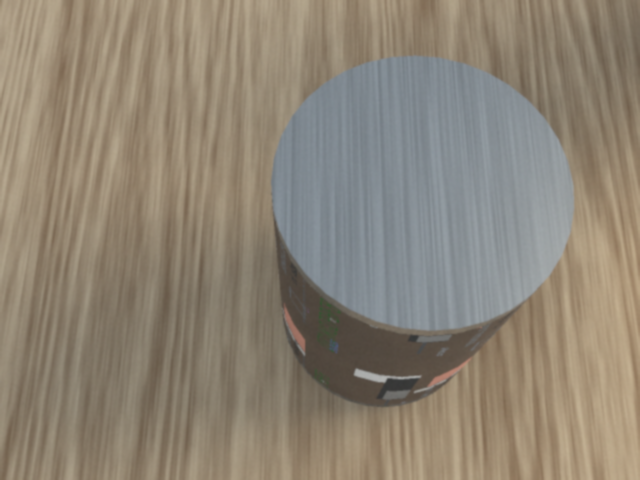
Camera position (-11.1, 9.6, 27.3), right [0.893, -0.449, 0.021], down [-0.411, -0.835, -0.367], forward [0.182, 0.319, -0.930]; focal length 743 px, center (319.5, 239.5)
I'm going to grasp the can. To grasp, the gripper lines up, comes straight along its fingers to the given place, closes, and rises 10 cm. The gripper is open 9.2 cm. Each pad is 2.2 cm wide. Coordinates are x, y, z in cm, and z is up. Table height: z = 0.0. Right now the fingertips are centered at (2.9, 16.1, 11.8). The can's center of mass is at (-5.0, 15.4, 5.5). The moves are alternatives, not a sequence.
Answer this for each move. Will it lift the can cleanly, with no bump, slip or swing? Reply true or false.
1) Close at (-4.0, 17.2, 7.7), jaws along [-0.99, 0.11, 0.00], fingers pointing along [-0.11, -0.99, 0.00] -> false
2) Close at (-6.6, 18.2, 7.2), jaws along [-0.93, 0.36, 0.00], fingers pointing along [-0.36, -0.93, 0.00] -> false
